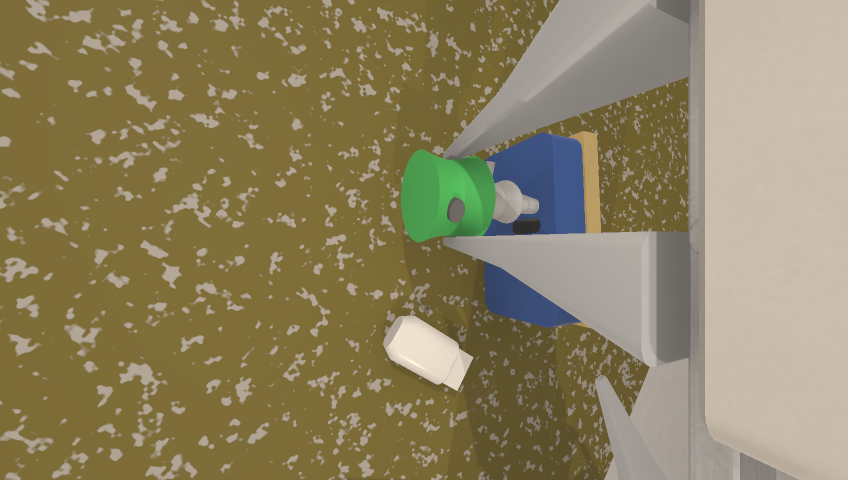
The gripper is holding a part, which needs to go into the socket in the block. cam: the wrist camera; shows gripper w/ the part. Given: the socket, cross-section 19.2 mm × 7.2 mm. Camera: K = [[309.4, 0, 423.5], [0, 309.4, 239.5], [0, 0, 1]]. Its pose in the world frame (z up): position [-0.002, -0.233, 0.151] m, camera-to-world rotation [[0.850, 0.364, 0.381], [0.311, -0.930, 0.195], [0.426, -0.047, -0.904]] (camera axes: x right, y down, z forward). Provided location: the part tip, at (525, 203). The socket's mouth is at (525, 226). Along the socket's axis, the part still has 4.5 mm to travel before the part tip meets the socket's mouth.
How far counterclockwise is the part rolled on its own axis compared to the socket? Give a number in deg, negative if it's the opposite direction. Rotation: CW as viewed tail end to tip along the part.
-23.9
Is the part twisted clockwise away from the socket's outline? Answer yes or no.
Yes
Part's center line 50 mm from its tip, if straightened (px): (430, 196)
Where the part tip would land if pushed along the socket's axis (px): (532, 203)
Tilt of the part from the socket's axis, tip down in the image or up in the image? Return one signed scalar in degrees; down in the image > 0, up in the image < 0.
-0.2
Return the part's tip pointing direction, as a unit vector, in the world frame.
[0.93, 0.36, 0.03]
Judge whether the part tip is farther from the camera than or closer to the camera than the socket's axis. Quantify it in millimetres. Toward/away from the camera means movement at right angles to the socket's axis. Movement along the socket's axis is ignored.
Closer, 3.5 mm
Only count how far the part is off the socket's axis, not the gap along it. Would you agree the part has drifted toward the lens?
Yes
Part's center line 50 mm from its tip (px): (428, 197)
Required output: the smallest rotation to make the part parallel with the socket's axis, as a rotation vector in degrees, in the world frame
[-1, 1, 0]
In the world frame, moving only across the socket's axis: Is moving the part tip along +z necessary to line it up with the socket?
No
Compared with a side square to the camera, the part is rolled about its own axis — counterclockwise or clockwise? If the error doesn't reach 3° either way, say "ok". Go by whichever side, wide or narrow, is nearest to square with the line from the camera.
Clockwise
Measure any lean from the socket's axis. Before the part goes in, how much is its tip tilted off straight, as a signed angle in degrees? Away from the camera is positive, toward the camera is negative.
-1.5°
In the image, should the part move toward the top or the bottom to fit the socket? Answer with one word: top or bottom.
bottom
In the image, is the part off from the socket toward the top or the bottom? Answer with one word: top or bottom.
top
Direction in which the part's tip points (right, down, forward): [0.92, 0.00, 0.40]
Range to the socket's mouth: 16.0 cm
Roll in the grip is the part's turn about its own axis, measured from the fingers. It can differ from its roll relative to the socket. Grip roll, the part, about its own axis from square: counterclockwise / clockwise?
Clockwise
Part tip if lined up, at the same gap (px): (518, 226)
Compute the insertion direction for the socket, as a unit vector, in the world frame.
[0.93, 0.36, 0.00]
